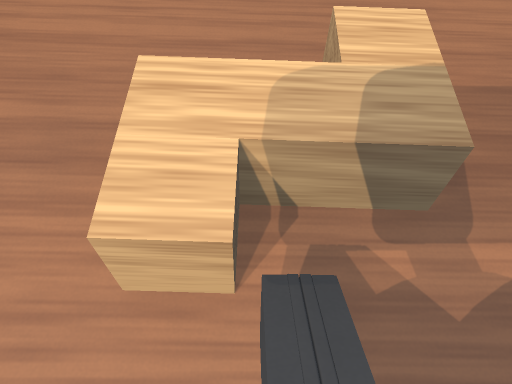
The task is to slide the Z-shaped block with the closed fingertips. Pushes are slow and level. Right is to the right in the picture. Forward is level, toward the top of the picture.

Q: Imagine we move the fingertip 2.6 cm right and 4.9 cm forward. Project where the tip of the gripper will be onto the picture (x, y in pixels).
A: [383, 120]

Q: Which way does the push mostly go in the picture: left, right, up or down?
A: up

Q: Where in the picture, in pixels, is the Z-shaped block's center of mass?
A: [288, 135]

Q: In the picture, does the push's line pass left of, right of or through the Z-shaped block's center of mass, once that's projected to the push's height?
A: Right of it

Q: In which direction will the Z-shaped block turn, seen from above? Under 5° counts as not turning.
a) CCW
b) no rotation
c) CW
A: a

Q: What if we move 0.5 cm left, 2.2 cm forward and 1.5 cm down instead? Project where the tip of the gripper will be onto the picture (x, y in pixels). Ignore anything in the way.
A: [266, 236]

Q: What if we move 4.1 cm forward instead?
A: [287, 142]
